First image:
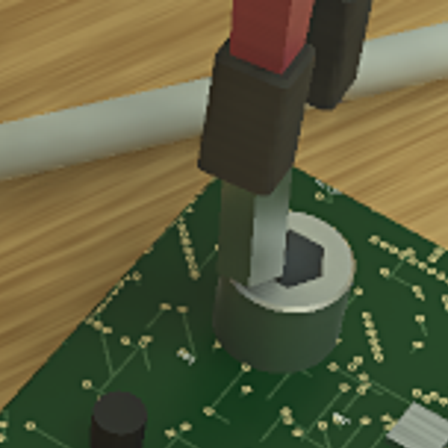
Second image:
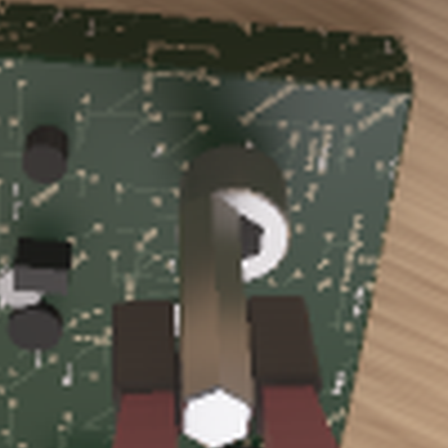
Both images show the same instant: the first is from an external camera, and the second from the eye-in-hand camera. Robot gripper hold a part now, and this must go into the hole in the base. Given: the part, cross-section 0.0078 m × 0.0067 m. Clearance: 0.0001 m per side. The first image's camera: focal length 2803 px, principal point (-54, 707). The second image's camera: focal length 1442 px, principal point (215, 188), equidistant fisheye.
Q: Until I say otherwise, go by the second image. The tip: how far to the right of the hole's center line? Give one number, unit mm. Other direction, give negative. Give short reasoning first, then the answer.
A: Tip at (207, 219), hole at (233, 238)
Gap along the axis ≈ 0.4 mm
Pushed straight in, it lands at (207, 217)
Its miss has a component of 25.6 px to the left
Scale that way ≈ 8.4 px/mm
Offset = 25.6 / 8.4 = 3.0 mm
=> -3.0

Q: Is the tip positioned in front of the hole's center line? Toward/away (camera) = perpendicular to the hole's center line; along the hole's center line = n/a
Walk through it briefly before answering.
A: The second image: tip at (207, 219), hole at (233, 238)
The first image: tip at (250, 263), hole at (289, 258)
Let g be the gap along the axis, d the offset away from the second image's camera, and s the offset to the right in the second image
s ≈ -3.0 mm
In the second image it looks -2.3 mm out along the axis: 0.57 g + 0.82 d + 0.01 s = -2.3
In the first image it looks -1.2 mm out along the axis: 0.66 g - 0.22 d + 0.72 s = -1.2
Solving: g = 0.4 mm, d = -3.1 mm
=> yes

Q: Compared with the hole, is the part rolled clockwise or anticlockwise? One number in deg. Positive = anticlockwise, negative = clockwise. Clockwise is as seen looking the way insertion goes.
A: 0

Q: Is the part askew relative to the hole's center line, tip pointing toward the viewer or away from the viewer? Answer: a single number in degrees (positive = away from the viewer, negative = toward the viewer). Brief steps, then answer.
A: If it were straight, the part would be seen about 34° from end-on
It's seen about 29° from end-on
Its rear end leans 34 - 29 = 5° toward the viewer, so its tip points away from the viewer
=> +5

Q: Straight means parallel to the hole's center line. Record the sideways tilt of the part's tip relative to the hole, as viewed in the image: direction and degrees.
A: Left, 2°
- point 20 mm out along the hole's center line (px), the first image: (318, 122)
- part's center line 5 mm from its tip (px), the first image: (252, 228)
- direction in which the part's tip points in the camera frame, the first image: [0.03, 0.58, 0.81]
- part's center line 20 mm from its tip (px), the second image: (211, 309)
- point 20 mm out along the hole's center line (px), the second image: (235, 344)
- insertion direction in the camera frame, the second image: [0.00, -0.54, 0.84]
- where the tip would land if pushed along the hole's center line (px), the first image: (249, 266)

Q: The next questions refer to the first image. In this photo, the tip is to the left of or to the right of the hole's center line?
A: left
